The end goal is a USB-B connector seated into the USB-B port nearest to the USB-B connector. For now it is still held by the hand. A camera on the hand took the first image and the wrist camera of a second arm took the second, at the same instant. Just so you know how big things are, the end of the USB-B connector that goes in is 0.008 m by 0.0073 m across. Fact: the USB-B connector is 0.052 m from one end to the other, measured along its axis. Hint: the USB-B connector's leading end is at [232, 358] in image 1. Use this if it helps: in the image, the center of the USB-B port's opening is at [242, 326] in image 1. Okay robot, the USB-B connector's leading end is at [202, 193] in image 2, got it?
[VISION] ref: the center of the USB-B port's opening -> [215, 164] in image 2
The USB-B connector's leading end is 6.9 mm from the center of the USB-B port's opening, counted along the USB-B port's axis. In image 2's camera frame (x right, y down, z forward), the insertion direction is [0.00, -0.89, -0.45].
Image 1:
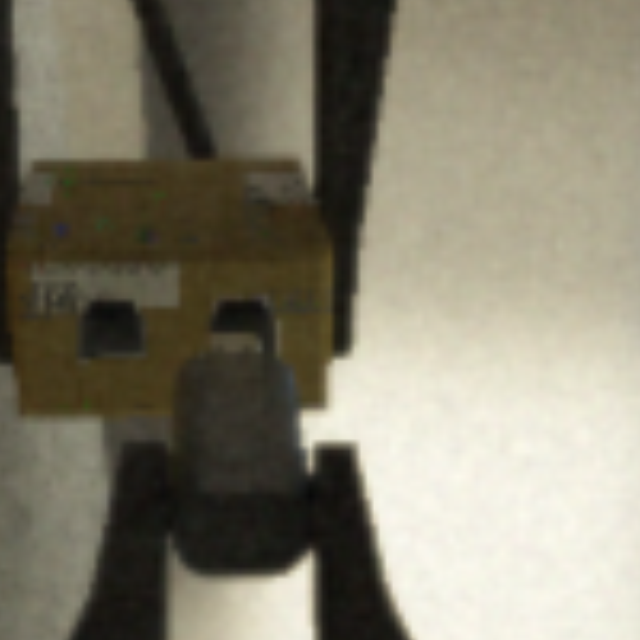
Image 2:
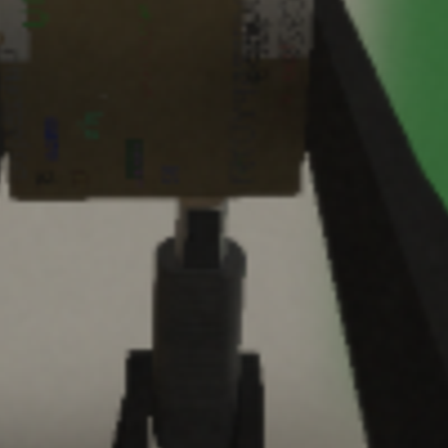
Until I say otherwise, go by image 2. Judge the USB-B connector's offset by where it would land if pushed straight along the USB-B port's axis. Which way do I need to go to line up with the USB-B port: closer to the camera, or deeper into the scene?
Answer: Closer to the camera.
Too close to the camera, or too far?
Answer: Too far.
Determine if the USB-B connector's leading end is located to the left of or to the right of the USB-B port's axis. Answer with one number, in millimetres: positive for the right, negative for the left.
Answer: -2
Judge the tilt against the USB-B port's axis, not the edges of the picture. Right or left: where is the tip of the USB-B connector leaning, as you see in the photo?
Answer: right
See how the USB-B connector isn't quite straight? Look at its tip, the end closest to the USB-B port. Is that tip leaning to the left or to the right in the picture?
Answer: Right
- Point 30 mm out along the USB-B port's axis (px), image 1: [256, 409]
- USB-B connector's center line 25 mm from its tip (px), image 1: [236, 432]
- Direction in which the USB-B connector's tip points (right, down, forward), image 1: [-0.07, -0.42, 0.90]
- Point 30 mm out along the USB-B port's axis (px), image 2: [212, 315]
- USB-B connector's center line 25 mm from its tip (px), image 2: [197, 315]
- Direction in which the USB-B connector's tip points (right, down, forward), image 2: [0.03, -0.89, -0.45]
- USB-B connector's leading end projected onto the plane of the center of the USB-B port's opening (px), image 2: [203, 157]
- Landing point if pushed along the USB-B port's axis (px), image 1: [229, 341]
